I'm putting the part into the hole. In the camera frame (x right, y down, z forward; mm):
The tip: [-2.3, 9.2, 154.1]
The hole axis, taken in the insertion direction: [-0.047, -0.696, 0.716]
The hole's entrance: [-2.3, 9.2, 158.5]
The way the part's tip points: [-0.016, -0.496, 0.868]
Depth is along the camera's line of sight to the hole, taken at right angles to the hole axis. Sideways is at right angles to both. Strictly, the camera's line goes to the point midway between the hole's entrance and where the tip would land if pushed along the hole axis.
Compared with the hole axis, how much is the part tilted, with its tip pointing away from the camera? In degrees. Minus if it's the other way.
14
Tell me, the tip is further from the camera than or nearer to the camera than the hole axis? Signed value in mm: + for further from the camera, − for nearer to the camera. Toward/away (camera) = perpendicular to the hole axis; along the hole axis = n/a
-3
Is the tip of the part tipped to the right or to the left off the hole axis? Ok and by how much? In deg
right, 1°
